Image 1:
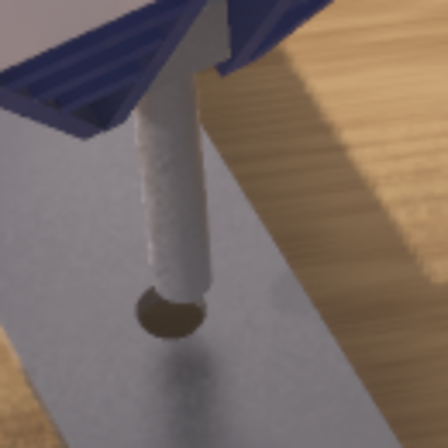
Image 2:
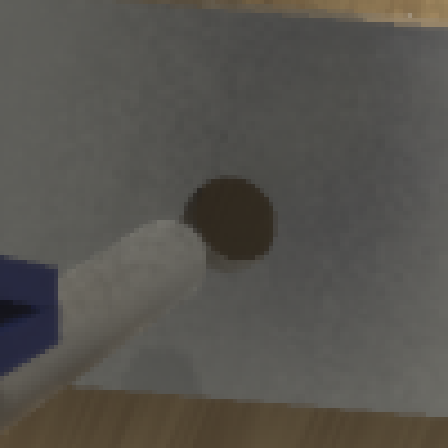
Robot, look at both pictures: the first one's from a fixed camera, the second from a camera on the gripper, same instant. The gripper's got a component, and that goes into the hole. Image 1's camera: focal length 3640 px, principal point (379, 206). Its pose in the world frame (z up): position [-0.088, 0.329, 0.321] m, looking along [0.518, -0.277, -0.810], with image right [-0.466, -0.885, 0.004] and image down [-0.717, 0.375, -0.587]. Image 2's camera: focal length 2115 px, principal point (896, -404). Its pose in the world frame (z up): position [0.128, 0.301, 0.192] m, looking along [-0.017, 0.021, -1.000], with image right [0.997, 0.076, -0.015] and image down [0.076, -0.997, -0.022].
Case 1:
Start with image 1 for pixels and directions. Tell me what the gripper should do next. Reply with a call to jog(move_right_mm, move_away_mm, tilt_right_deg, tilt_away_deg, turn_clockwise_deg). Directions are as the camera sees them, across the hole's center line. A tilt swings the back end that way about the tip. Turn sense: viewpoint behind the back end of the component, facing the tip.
jog(-1.2, 1.3, 1, 2, 0)
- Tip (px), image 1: (183, 279)
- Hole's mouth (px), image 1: (171, 310)
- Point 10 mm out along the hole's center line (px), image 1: (166, 246)
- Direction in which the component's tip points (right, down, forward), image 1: [0.01, 0.55, 0.83]
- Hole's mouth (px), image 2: (228, 224)
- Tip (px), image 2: (167, 260)
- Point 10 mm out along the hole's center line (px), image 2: (175, 268)
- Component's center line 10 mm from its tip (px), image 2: (102, 304)
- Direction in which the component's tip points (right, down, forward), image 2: [0.04, 0.06, 1.00]
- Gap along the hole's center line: 7 mm
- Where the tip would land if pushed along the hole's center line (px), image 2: (202, 232)
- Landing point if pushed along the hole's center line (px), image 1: (186, 321)
